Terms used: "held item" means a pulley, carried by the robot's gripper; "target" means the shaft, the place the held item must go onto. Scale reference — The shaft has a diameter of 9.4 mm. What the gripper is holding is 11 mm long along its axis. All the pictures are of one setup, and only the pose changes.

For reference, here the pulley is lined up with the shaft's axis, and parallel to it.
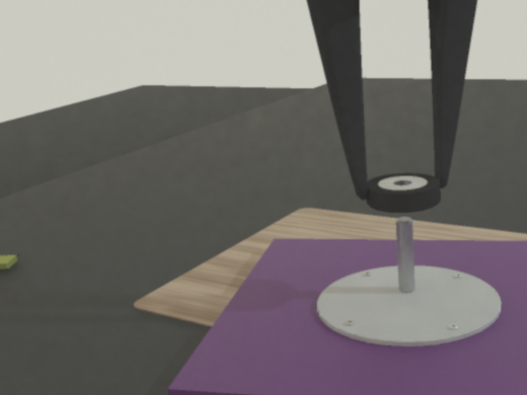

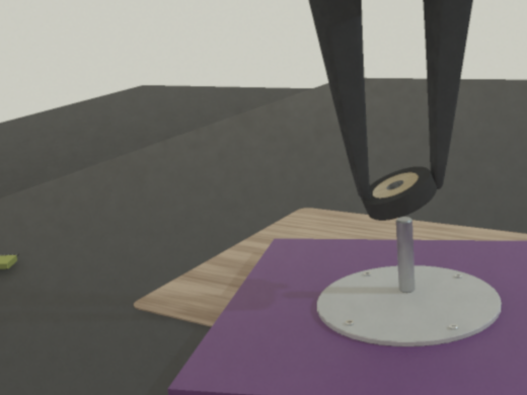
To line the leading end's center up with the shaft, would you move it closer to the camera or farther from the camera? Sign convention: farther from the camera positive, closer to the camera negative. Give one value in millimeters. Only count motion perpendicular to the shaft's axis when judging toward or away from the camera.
-1.4
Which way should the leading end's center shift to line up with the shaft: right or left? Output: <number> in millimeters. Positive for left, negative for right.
-0.5

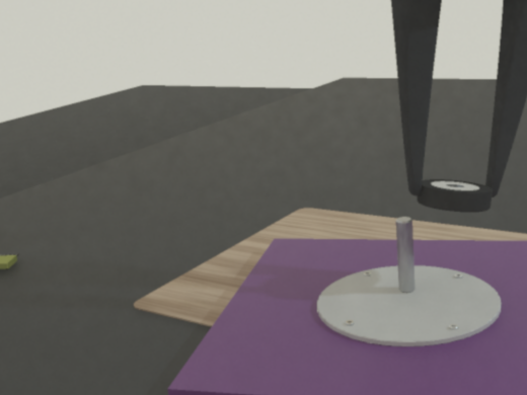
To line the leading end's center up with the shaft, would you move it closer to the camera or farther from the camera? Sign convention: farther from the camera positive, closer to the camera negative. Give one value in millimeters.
-12.6
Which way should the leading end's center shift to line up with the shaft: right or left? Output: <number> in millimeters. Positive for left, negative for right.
27.8
